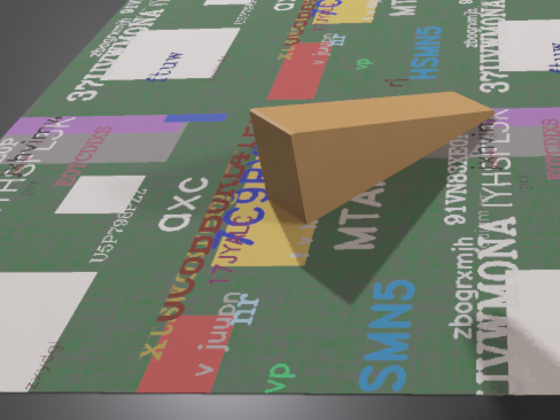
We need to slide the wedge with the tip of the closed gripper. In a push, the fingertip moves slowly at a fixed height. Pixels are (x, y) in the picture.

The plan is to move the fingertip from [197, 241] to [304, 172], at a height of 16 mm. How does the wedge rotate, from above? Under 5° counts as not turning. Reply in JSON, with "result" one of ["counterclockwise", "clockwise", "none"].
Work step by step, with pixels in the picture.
In the picture, it goes mostly right.
The center of mass is at [356, 141].
The push's line passes through the center of mass.
Pushing right, through the center of mass, slides it with almost no turn.
Answer: {"result": "none"}
